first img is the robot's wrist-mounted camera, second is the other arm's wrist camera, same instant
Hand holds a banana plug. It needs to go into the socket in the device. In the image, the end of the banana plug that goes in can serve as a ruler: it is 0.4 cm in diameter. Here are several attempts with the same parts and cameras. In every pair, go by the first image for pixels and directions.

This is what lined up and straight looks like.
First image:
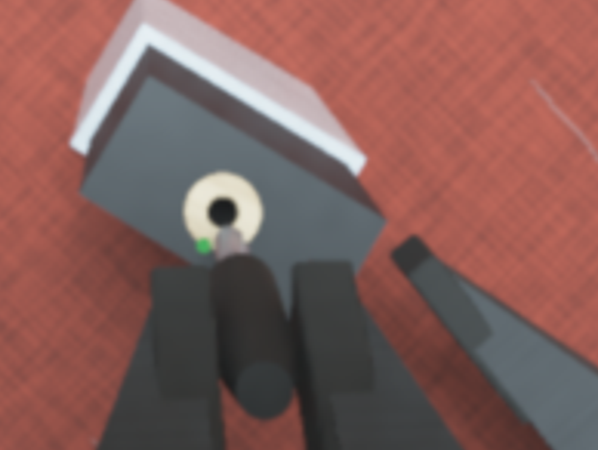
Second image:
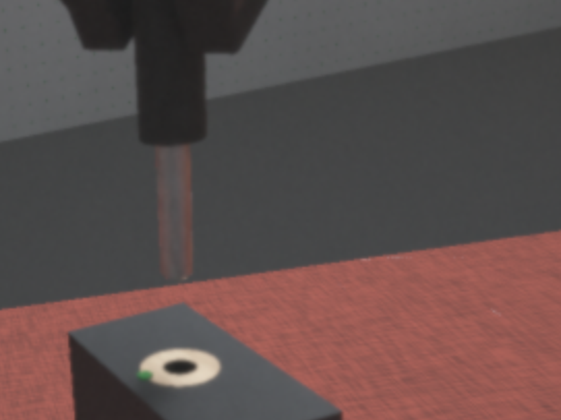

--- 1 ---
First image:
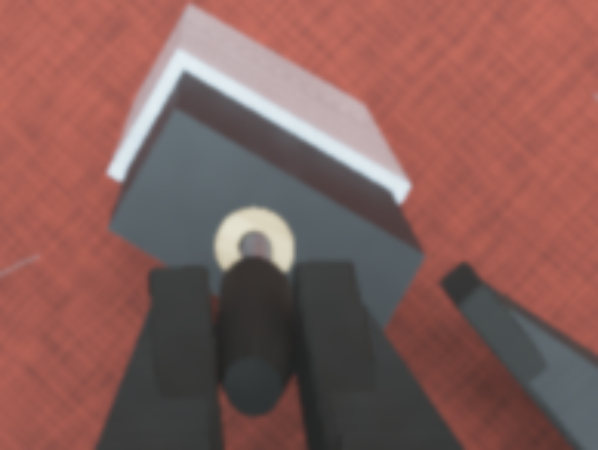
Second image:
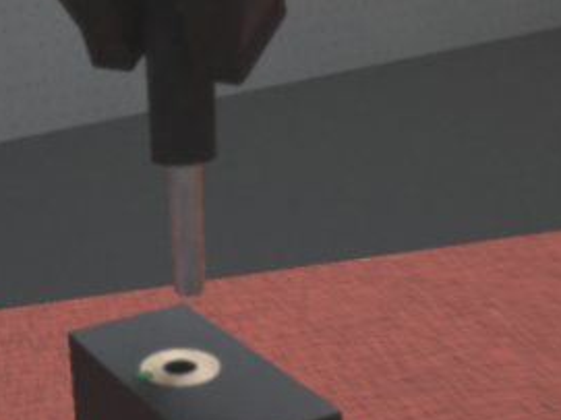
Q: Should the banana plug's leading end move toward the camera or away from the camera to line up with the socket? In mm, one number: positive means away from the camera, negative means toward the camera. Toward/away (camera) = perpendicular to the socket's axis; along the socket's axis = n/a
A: 2.9
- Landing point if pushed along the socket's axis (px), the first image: [254, 225]
